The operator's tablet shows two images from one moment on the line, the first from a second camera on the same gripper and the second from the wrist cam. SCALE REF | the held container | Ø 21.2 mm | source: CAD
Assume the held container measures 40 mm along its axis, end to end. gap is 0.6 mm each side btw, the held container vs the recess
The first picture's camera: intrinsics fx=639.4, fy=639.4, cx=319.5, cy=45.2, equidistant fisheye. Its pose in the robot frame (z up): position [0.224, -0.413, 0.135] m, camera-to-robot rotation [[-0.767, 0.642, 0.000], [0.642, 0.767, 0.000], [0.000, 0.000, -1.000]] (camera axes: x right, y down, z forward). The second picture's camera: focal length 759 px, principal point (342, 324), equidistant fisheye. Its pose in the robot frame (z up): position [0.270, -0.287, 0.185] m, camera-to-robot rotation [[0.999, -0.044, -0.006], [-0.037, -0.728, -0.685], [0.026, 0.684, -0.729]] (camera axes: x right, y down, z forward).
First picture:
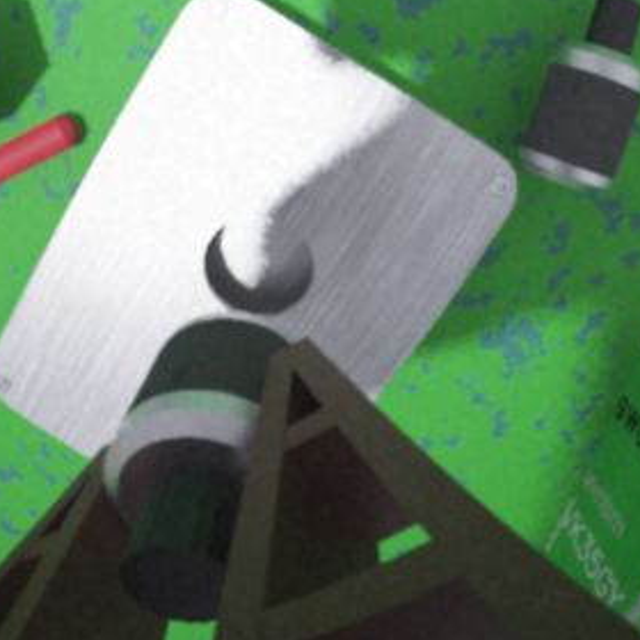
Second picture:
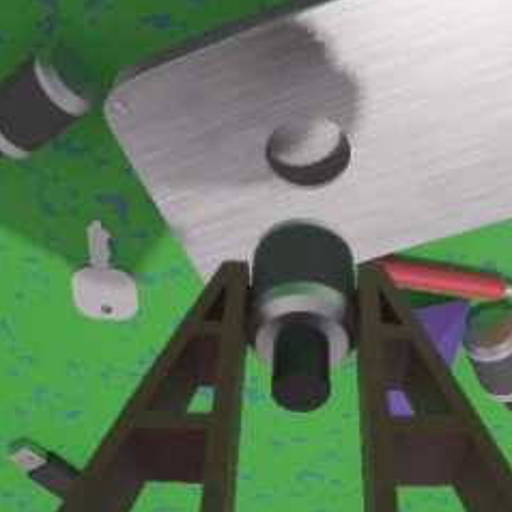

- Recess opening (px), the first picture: (257, 268)
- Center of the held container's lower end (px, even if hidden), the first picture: (235, 374)
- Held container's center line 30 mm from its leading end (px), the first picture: (198, 517)
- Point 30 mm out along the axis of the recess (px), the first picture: (239, 332)
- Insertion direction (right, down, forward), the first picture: [0.00, 0.00, 1.00]
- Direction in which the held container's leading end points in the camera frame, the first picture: [0.00, 0.00, 1.00]
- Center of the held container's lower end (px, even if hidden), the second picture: (303, 252)
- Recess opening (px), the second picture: (307, 154)
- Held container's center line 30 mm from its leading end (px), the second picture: (301, 353)
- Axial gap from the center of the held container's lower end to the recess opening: 42.8 mm
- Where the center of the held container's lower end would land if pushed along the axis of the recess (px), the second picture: (305, 151)
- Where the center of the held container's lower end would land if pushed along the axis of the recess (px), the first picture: (262, 270)
